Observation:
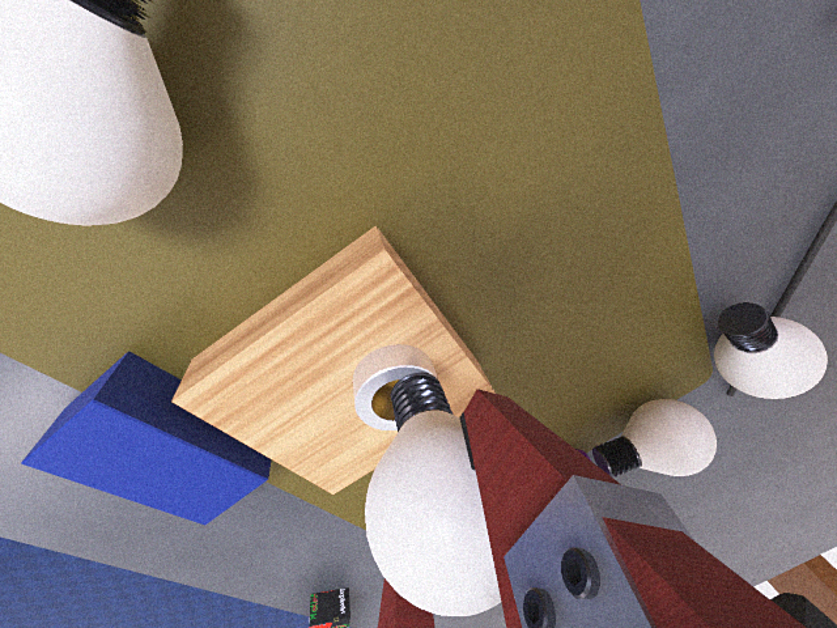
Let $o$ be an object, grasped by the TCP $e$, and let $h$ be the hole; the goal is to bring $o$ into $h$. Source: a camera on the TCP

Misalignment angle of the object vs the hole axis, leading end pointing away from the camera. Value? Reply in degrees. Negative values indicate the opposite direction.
1

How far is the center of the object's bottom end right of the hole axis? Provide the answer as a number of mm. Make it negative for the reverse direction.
5.8

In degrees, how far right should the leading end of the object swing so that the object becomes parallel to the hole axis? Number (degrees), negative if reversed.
0

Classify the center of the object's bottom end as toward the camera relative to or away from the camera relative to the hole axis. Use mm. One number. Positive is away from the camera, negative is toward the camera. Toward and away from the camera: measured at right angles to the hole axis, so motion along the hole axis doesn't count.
-2.2

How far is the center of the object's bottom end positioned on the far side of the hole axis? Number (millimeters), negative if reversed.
-2.2
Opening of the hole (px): [399, 400]
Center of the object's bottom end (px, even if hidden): [416, 391]
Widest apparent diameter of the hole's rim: 57 px
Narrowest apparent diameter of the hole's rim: 40 px
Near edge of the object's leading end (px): [411, 373]
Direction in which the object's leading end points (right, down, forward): [-0.22, -0.52, 0.83]

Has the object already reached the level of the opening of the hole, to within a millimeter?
Yes
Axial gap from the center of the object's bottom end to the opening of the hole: 0.3 mm
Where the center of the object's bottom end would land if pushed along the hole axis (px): [415, 390]
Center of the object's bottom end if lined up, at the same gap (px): [399, 401]
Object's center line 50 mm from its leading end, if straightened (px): [465, 557]
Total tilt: 1°
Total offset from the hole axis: 6.2 mm
